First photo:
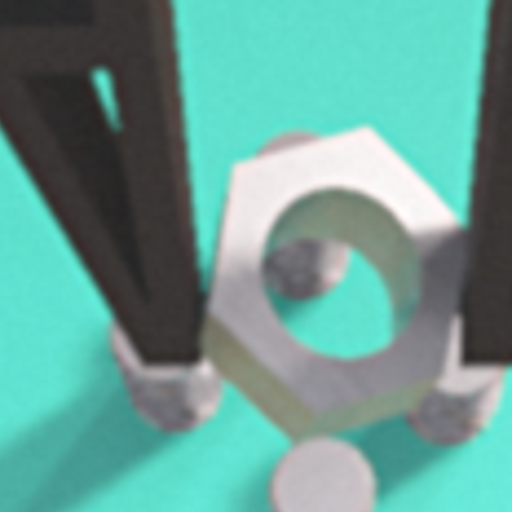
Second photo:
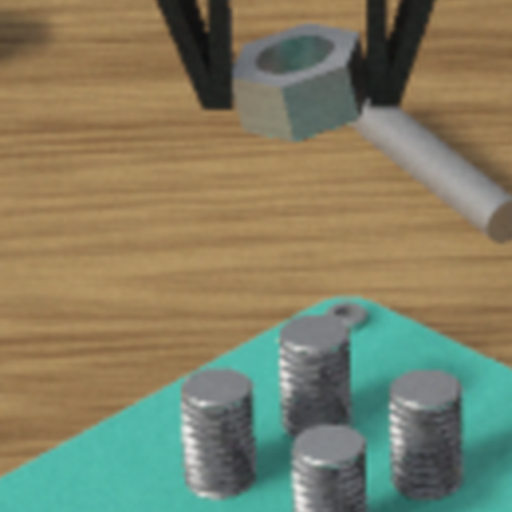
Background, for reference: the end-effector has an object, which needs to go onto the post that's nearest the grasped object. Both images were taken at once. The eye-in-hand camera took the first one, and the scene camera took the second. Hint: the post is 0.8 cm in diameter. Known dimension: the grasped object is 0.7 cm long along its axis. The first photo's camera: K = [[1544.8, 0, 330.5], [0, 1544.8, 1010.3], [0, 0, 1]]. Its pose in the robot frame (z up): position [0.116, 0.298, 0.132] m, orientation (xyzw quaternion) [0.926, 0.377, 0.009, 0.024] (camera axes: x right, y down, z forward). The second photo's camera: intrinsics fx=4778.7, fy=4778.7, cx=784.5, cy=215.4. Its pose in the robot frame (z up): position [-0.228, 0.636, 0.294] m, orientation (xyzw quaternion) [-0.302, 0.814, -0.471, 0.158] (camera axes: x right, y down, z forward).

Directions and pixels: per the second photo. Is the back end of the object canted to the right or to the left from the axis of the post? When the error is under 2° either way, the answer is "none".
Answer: Left
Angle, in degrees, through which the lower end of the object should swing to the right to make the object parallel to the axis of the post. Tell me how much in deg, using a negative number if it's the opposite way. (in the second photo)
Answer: -11.2
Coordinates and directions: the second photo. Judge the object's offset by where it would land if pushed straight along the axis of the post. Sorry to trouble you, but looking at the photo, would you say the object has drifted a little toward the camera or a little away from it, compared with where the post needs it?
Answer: toward
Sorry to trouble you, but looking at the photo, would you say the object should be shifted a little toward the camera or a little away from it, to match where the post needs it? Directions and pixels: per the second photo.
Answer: away
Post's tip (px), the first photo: x=321, y=488
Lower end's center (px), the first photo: x=317, y=316
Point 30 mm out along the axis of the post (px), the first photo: x=317, y=334
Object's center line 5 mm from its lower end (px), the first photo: x=335, y=284
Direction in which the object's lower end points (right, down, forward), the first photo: [-0.19, -0.09, 0.98]
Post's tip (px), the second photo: x=314, y=331
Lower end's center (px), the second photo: x=308, y=110
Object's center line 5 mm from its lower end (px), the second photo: x=298, y=69
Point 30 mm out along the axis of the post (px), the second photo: x=308, y=93
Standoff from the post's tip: 2.9 cm
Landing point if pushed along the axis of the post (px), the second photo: x=314, y=338
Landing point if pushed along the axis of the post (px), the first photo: x=321, y=468
